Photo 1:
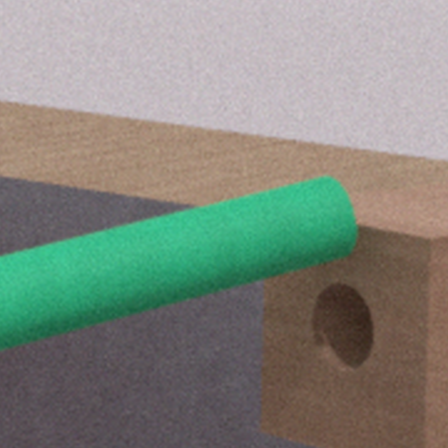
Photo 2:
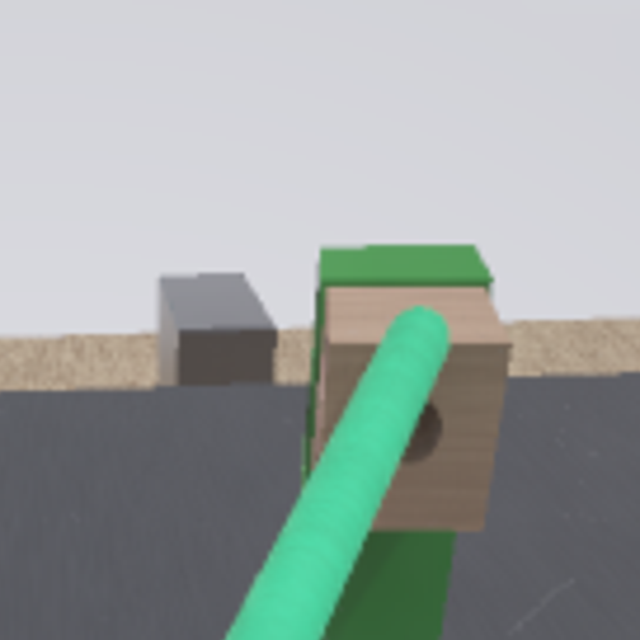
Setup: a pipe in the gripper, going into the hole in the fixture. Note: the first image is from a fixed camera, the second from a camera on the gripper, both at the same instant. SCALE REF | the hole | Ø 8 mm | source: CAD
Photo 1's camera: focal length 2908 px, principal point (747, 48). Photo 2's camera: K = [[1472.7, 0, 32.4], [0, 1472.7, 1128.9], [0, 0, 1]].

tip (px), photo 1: (334, 216)
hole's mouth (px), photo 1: (342, 327)
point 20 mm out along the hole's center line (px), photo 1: (170, 358)
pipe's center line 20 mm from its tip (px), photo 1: (134, 268)
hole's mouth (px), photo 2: (408, 431)
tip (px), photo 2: (417, 341)
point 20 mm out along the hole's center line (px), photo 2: (416, 477)
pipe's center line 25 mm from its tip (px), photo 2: (375, 428)
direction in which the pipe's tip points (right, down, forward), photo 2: [0.34, -0.71, 0.62]
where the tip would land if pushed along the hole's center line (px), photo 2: (416, 339)
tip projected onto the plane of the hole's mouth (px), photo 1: (343, 215)
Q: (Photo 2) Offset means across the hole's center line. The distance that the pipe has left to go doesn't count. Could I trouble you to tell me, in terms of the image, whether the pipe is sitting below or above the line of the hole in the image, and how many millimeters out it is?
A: Above, 10.2 mm
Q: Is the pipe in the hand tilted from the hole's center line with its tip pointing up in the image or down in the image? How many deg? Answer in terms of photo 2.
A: 9.1° up
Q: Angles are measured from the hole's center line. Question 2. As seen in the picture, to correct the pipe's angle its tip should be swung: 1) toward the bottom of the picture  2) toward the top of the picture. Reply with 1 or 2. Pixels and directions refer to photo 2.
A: 1
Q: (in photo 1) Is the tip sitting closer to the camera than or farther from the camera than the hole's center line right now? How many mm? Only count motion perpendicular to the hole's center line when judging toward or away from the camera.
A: 2.3 mm closer
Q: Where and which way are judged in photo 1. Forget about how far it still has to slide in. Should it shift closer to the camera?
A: No
